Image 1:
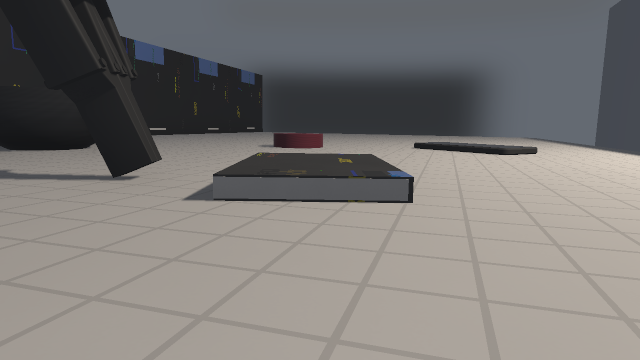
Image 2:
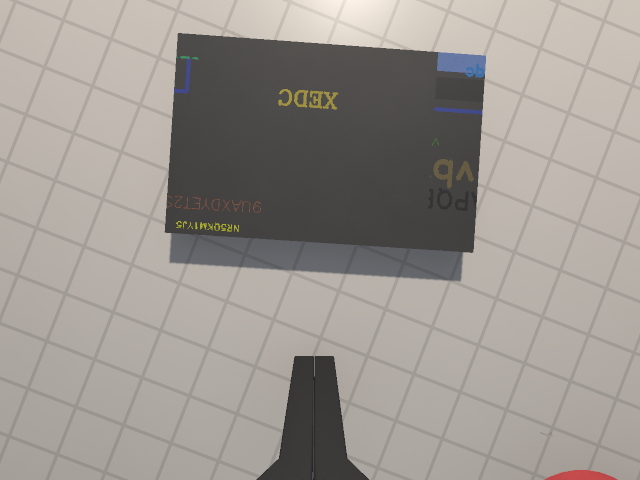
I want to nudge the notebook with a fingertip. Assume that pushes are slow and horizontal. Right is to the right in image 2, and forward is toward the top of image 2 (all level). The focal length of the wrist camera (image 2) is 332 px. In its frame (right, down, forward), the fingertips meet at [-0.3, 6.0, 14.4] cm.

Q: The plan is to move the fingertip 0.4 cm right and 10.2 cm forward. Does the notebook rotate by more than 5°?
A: No
